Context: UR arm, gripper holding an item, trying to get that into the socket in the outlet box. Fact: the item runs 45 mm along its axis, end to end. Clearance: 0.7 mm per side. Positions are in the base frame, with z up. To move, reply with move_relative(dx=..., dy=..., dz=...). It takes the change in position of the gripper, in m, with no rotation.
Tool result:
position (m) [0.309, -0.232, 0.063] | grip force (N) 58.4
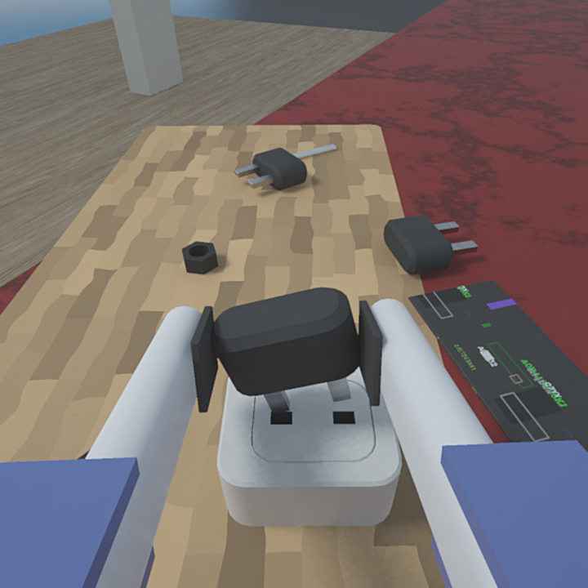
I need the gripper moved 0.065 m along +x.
move_relative(dx=0.065, dy=0.000, dz=0.000)
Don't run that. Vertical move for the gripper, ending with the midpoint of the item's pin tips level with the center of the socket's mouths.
move_relative(dx=0.000, dy=0.000, dz=-0.003)
